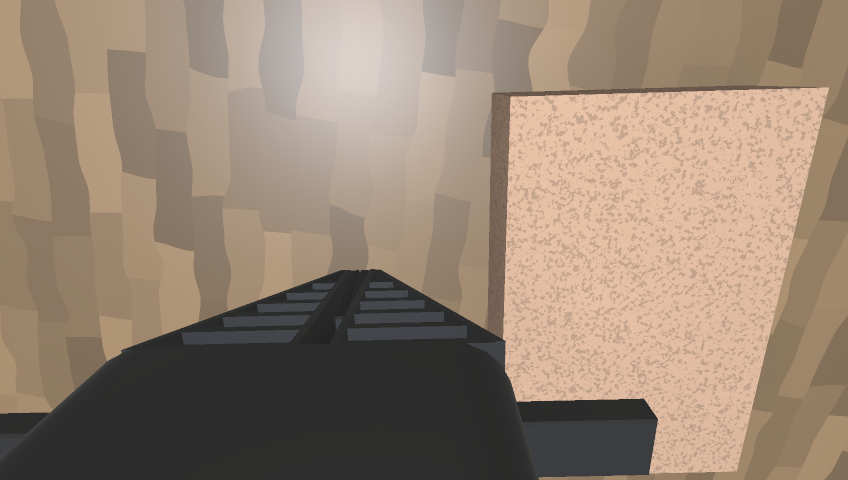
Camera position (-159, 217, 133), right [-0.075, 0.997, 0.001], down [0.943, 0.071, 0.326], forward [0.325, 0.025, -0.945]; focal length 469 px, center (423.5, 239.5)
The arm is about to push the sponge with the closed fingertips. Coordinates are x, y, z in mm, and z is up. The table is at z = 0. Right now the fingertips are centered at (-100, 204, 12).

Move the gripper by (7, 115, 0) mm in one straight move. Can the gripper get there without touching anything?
No

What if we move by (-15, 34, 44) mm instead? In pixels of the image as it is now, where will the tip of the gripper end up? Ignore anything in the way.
(517, 338)
